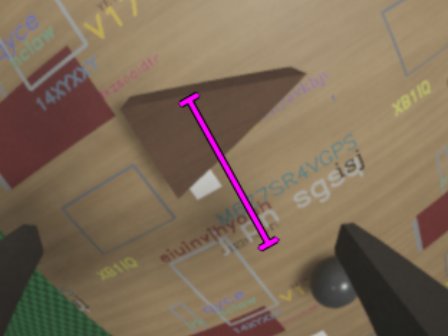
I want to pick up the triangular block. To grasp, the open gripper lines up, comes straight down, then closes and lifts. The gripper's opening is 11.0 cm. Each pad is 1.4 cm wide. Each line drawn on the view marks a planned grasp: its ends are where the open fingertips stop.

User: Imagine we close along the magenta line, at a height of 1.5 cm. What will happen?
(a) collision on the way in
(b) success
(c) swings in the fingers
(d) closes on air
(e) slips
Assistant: a
